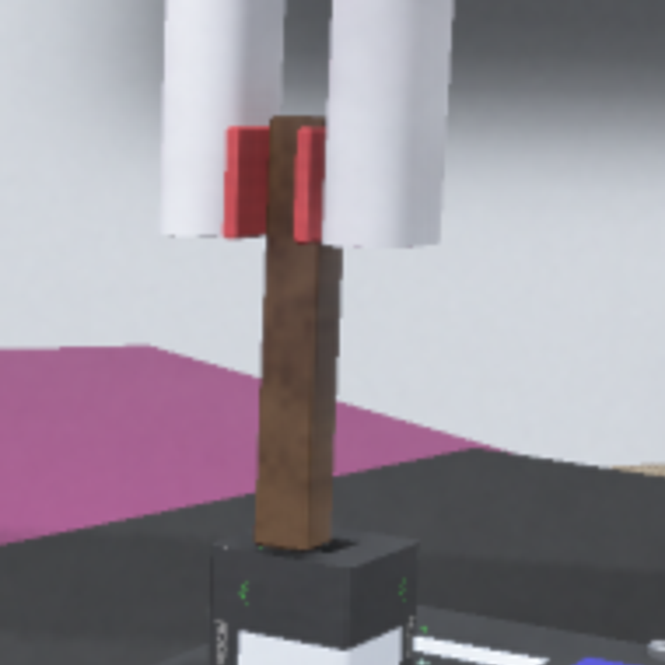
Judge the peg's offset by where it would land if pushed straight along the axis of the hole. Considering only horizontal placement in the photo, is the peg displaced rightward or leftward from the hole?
It's displaced leftward.
